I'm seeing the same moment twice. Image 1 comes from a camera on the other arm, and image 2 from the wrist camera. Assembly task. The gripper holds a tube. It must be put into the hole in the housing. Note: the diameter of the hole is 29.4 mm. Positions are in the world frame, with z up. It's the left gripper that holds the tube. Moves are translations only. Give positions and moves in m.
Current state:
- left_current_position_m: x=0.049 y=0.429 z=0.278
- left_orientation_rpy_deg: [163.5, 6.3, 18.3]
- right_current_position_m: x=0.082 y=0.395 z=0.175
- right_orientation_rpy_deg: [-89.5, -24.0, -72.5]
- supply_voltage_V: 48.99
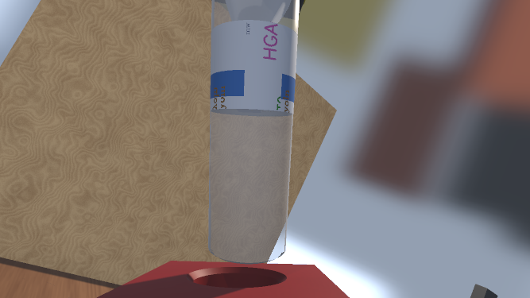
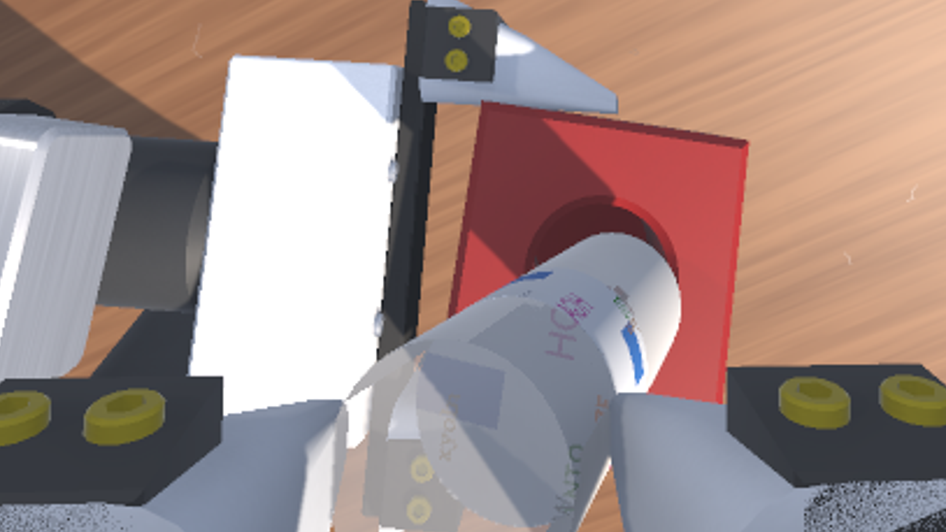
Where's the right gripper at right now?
x=0.082 y=0.395 z=0.175
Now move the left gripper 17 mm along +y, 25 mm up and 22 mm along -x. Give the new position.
x=0.027 y=0.446 z=0.303
